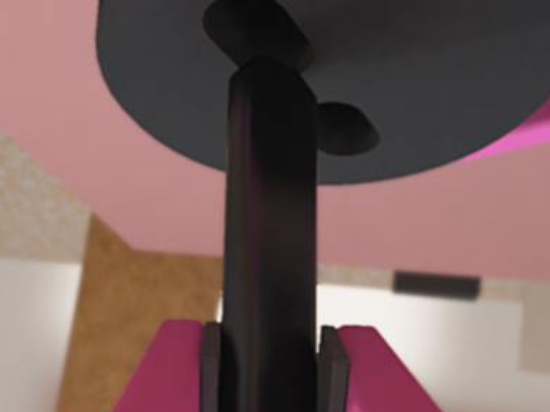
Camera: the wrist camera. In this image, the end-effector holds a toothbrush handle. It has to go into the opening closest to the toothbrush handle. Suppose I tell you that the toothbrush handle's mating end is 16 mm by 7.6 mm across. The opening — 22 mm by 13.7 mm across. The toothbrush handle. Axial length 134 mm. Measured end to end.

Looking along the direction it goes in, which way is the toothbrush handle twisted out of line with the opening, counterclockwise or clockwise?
It's twisted 26° counterclockwise out of line.
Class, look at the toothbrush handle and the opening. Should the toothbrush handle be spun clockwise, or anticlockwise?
clockwise
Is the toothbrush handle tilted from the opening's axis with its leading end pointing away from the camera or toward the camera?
Away
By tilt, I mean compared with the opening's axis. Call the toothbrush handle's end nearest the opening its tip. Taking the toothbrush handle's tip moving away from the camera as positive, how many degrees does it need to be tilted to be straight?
-2°
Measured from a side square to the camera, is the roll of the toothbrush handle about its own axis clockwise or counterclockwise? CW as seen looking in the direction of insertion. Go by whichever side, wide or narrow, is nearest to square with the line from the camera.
Clockwise
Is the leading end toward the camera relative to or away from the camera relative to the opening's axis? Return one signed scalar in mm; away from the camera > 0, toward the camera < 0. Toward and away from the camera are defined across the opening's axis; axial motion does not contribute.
4
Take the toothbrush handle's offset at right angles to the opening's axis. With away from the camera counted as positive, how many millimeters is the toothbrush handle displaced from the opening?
4 mm
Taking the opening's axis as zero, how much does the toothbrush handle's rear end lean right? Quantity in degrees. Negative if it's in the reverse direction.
1
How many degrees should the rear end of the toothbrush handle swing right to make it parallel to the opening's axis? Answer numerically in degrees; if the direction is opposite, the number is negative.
-1
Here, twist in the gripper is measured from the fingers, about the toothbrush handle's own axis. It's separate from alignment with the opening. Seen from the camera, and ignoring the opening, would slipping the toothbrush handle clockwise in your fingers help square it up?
No
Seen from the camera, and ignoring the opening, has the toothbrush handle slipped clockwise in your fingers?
Yes
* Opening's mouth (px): (260, 40)
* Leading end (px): (274, 70)
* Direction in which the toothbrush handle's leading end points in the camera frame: [0.02, -0.97, 0.23]
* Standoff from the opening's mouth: 3 mm
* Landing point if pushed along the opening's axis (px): (274, 56)
